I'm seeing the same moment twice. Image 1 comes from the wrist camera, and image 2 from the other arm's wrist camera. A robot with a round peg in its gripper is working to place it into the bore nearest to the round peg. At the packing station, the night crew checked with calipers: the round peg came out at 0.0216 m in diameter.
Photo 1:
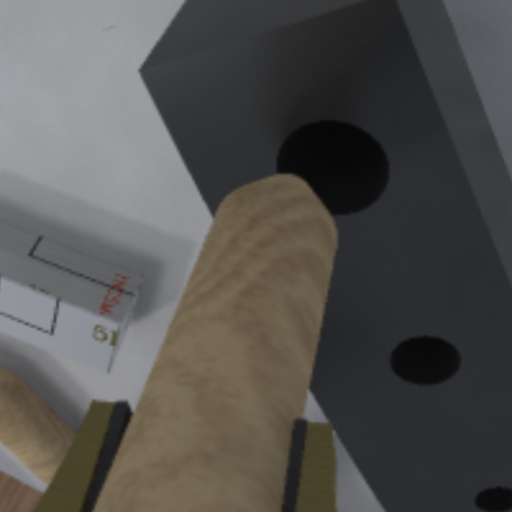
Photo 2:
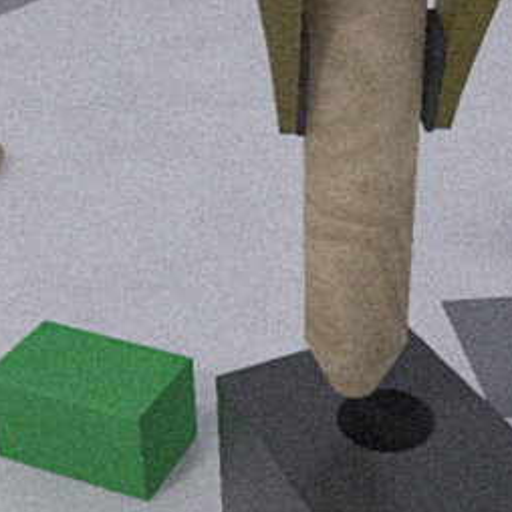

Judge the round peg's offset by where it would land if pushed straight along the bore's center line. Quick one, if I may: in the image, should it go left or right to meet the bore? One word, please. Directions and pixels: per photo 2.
right

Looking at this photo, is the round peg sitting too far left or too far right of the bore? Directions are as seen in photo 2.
It's sitting too far left.

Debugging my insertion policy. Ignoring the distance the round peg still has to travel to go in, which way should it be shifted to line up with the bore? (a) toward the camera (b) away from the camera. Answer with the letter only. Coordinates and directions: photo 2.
b
